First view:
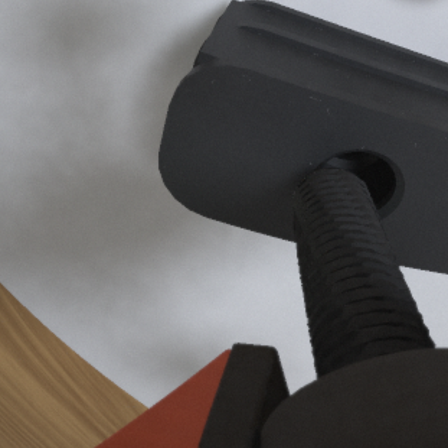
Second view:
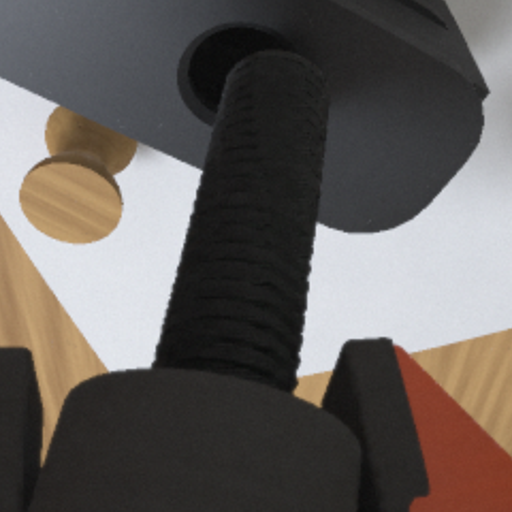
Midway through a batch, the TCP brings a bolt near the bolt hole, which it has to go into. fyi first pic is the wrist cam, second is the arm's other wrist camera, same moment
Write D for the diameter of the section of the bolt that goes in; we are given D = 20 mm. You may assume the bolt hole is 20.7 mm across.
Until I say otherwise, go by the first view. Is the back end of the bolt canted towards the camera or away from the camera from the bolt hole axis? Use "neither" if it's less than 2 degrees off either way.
towards
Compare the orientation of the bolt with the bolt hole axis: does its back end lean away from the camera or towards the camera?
towards
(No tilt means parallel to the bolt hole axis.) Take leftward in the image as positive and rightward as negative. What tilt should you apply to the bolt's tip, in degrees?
-6.3°
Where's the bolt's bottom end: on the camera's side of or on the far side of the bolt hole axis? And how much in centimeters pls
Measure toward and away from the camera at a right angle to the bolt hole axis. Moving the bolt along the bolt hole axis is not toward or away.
0.06 cm to the far side
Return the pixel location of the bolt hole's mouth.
x=356, y=189
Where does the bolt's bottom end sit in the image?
x=330, y=201
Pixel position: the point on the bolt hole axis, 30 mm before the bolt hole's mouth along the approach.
x=366, y=274
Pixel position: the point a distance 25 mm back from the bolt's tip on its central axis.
x=345, y=258
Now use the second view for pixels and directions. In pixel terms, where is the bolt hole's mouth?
x=241, y=80
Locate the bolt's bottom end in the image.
x=277, y=90
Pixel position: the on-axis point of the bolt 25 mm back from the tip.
x=260, y=185
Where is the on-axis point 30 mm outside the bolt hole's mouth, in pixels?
x=237, y=176
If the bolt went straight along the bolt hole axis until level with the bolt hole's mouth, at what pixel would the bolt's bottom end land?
x=277, y=81
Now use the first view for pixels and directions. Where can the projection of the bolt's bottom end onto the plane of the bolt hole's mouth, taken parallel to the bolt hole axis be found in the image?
x=330, y=193
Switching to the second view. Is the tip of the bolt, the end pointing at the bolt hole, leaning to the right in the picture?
Yes
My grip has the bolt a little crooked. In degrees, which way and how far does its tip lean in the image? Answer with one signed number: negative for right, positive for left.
-7.3°
